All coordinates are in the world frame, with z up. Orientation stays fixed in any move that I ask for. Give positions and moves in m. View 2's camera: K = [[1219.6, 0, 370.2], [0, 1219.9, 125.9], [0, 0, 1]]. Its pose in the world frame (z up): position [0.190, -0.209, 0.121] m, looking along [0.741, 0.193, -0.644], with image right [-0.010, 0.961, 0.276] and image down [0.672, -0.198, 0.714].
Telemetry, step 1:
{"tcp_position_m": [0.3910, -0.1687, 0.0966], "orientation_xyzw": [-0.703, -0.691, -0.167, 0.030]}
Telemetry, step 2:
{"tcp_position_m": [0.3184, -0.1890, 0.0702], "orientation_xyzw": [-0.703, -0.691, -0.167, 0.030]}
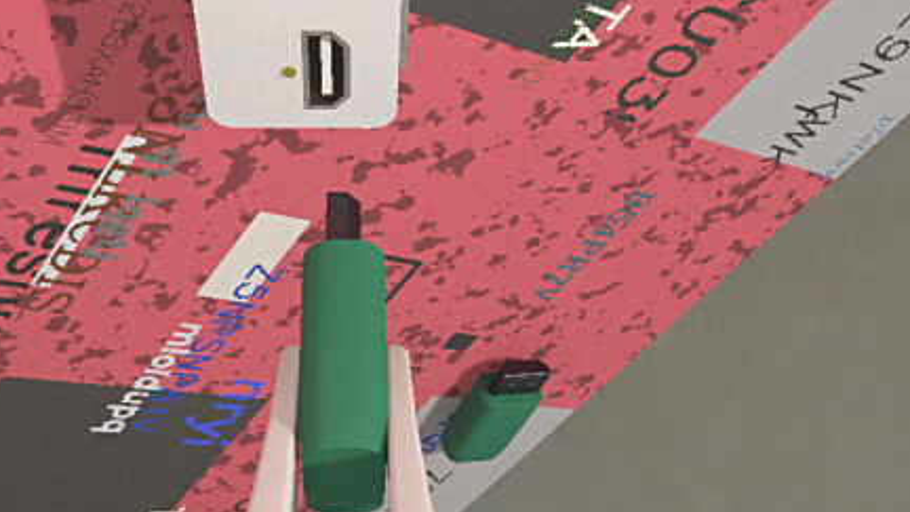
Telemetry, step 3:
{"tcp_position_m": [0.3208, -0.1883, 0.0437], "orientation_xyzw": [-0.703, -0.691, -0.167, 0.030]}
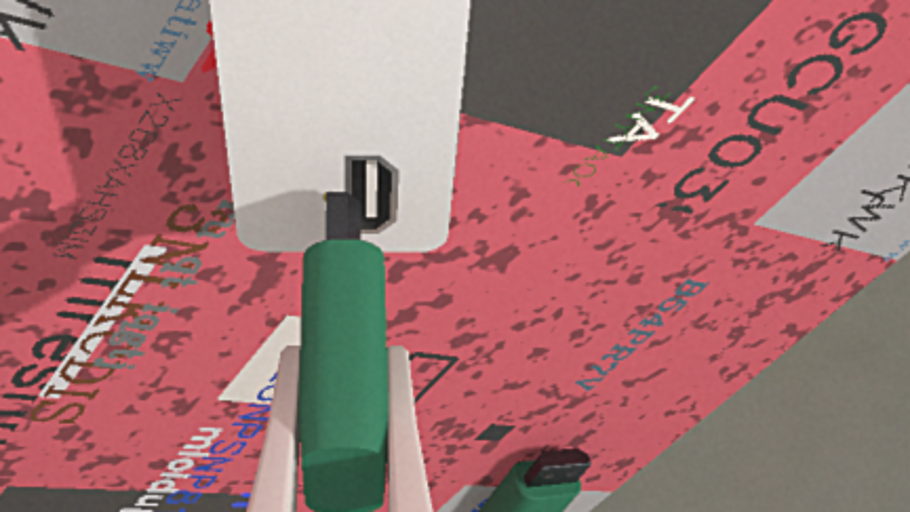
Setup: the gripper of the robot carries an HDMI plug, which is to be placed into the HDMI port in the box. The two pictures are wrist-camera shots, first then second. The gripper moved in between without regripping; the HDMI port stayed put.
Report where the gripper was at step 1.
[0.3910, -0.1687, 0.0966]

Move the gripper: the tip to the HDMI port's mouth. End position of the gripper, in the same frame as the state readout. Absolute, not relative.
[0.3174, -0.1843, 0.0426]

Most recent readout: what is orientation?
[-0.703, -0.691, -0.167, 0.030]
